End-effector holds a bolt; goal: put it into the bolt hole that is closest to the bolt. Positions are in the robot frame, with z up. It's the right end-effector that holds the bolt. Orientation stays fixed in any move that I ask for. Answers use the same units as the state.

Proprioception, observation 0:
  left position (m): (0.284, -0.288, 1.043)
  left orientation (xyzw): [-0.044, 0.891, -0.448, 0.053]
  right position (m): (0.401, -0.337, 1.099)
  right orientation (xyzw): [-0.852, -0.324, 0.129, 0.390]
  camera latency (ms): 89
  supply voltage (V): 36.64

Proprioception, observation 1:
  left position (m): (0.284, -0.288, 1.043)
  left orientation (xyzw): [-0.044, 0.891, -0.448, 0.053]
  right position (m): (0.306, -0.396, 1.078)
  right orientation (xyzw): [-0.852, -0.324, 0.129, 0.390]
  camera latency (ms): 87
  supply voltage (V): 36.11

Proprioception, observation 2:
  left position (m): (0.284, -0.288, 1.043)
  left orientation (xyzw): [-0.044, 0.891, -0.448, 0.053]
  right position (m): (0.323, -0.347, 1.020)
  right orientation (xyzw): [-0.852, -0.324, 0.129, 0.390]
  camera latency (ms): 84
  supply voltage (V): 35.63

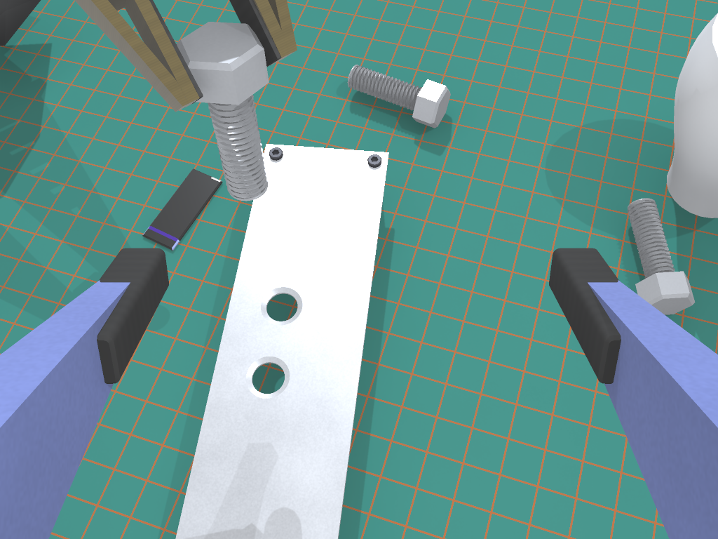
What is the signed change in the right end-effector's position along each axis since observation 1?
(0.017, 0.049, -0.058)
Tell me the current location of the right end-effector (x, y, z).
(0.323, -0.347, 1.020)
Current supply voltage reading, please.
35.63 V
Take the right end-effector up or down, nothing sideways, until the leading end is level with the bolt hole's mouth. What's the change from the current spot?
(0.000, 0.000, -0.079)
